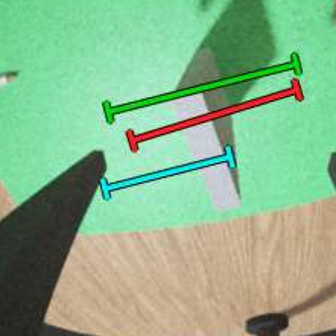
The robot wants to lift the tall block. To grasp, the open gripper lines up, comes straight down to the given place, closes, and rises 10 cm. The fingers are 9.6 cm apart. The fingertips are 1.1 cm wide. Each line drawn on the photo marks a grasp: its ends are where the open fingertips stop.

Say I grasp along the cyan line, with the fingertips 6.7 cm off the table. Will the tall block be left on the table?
Yes.
